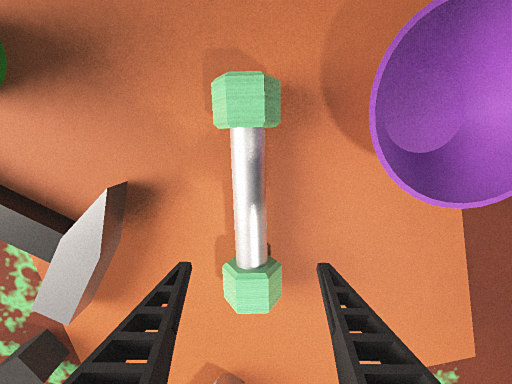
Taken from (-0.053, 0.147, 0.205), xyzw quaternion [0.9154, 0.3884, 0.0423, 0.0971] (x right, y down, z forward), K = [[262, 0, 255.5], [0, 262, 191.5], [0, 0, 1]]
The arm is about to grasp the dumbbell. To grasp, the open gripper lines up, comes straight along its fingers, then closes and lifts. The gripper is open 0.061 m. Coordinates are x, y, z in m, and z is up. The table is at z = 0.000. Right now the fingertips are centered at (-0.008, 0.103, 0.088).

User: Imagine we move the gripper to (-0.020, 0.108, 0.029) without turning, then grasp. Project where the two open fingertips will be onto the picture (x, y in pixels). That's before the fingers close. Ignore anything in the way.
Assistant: (204, 208) and (291, 209)

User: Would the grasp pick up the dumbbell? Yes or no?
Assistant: No
